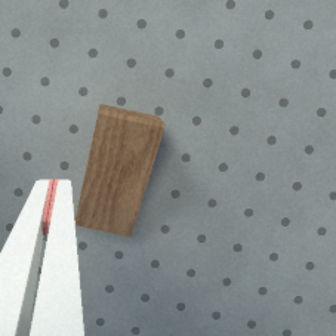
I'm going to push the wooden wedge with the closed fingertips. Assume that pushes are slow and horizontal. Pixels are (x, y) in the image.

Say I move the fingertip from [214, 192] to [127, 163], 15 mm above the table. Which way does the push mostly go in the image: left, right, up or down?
left

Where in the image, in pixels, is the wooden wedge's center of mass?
[119, 158]

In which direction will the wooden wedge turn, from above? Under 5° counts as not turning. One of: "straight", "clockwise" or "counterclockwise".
straight
